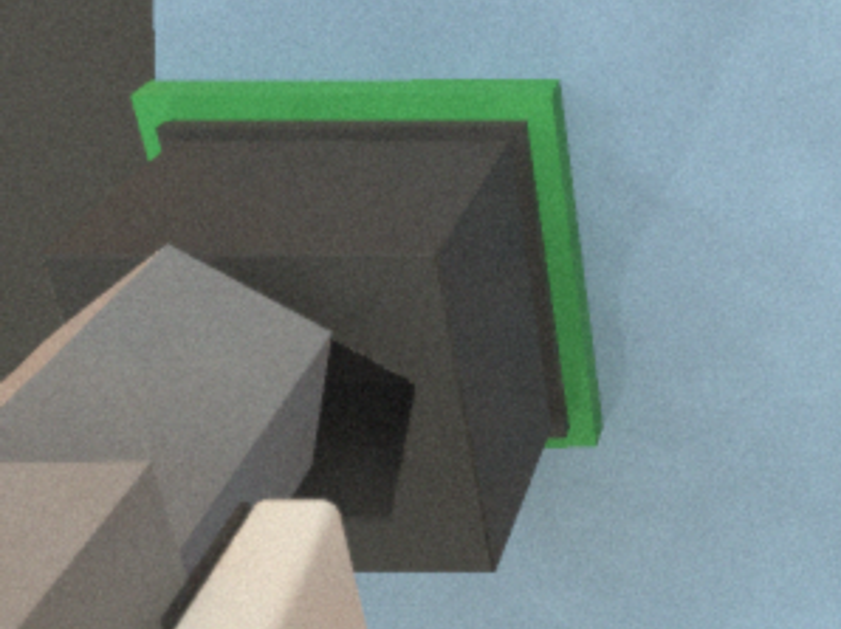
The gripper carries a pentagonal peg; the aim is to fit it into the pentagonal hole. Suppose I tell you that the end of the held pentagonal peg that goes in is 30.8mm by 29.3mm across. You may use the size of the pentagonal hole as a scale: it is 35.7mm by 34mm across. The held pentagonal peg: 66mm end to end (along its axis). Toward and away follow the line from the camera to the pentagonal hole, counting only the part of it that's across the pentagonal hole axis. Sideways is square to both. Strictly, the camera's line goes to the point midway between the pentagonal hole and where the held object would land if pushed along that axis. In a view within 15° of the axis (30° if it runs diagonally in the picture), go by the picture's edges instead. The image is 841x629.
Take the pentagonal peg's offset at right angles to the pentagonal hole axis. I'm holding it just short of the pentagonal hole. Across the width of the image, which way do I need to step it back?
To the right.

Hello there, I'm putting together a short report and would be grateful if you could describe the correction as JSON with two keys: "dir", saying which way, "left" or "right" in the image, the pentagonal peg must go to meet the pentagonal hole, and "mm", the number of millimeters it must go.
{"dir": "right", "mm": 10.8}

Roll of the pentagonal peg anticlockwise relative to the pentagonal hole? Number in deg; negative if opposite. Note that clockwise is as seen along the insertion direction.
0.0

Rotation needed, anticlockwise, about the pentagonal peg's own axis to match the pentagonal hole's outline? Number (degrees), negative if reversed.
0.0

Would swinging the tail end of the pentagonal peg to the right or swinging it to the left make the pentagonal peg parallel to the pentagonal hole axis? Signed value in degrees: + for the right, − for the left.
-0.2

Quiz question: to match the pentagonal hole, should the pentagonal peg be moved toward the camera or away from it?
Away from it

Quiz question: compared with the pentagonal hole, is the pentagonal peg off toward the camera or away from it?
Toward it
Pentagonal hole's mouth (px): [281, 425]
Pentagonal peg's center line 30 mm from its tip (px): [55, 550]
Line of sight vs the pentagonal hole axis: 42.1°

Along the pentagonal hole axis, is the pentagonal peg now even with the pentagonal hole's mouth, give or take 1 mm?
No
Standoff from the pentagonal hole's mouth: 13.1 mm
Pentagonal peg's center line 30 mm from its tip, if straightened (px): [55, 549]
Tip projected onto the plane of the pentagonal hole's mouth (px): [252, 311]
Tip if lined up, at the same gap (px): [236, 490]
